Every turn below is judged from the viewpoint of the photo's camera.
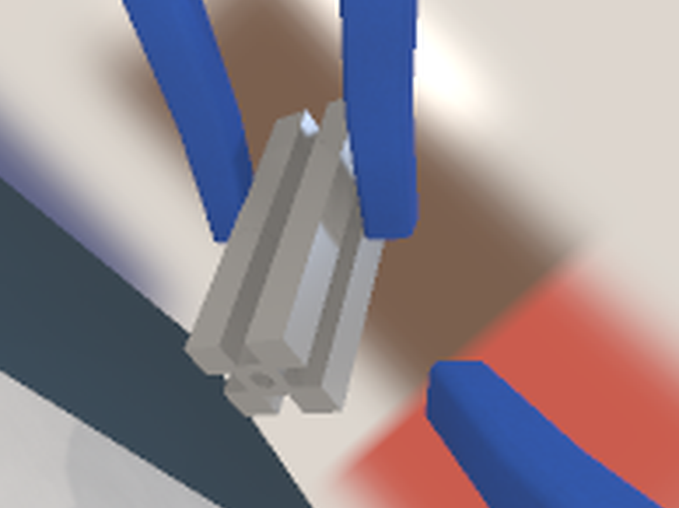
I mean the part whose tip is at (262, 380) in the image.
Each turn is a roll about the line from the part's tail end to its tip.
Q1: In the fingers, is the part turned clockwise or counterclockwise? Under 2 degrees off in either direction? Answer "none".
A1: Counterclockwise
